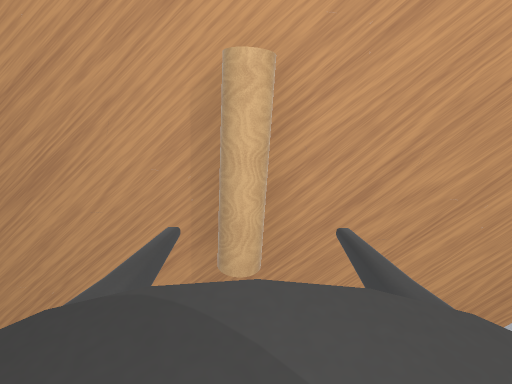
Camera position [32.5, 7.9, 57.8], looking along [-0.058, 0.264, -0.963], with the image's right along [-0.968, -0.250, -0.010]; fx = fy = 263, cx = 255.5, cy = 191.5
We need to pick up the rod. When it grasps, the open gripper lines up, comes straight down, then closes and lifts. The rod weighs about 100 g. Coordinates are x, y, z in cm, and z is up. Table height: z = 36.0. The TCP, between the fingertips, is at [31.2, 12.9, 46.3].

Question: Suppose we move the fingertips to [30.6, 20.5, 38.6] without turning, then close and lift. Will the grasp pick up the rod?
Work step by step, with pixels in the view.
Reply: Open fingertips: [198, 275] and [286, 276]
Their height above the table: 2.6 cm
Way in: clear.
Between the pads: nothing. They close 0.2 cm to the side of it.
Answer: No

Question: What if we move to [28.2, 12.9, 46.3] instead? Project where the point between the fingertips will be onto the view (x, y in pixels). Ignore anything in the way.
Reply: [317, 246]

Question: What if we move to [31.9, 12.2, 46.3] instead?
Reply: [248, 213]

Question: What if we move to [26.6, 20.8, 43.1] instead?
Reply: [294, 331]

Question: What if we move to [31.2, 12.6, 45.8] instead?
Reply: [259, 221]
